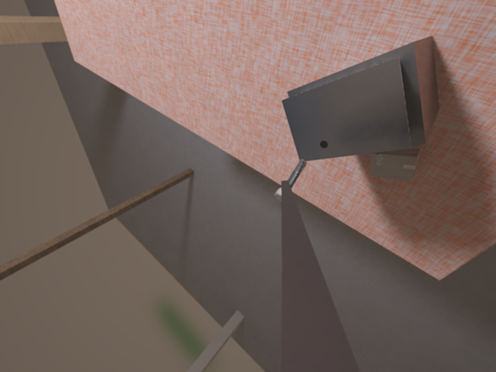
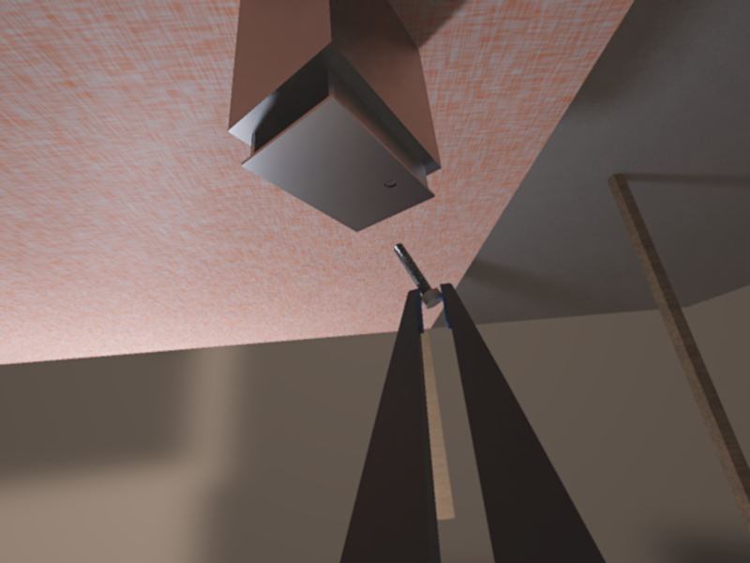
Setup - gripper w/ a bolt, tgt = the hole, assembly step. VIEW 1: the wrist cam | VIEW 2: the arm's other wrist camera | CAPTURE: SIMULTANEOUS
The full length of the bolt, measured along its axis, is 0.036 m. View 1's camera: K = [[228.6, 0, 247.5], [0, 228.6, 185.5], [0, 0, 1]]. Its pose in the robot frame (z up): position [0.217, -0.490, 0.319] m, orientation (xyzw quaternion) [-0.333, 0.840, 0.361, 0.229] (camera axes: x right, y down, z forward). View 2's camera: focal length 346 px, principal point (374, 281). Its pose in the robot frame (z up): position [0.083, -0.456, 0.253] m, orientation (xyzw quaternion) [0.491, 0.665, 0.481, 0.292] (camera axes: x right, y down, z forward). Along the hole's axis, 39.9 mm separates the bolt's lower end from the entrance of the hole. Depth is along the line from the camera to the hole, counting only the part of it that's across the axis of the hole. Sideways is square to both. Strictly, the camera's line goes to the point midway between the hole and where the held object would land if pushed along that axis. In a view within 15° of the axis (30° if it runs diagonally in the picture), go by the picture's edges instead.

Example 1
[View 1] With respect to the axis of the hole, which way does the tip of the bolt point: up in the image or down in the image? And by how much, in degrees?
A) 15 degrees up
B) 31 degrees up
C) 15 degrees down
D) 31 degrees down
A

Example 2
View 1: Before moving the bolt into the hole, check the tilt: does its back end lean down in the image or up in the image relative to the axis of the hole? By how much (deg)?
15 degrees down

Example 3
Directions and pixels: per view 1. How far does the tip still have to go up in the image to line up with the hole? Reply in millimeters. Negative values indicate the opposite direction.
1

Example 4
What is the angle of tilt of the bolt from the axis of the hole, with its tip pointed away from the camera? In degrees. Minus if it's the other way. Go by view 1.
-18

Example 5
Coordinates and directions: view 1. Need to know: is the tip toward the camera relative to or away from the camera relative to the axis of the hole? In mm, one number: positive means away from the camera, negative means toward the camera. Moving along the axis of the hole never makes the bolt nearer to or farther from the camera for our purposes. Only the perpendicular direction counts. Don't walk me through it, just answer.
-1
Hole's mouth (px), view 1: (323, 144)
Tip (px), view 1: (303, 162)
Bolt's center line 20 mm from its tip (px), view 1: (291, 181)
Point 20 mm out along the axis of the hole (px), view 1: (313, 152)
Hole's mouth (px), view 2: (390, 183)
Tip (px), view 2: (397, 246)
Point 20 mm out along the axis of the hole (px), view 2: (394, 214)
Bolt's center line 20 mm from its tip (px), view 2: (417, 276)
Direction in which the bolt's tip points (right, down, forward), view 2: [-0.46, -0.78, 0.42]
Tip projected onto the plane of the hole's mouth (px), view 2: (389, 183)
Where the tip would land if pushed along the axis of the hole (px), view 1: (324, 144)
